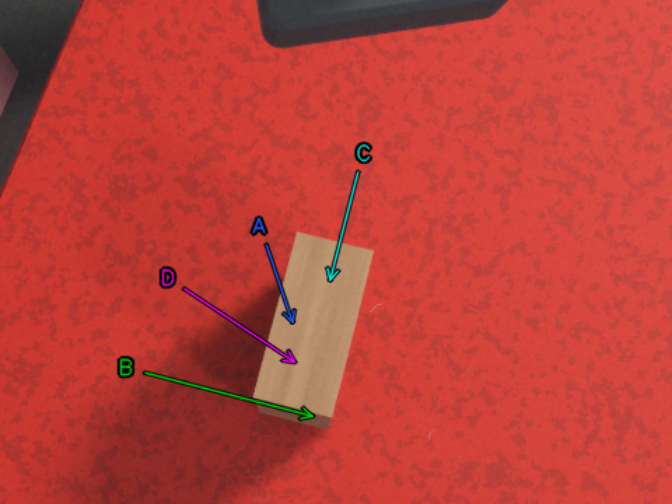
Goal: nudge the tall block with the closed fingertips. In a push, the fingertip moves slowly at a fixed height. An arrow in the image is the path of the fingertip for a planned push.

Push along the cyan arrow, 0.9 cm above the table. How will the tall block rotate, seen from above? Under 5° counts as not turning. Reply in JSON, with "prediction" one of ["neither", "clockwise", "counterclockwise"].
{"prediction": "neither"}
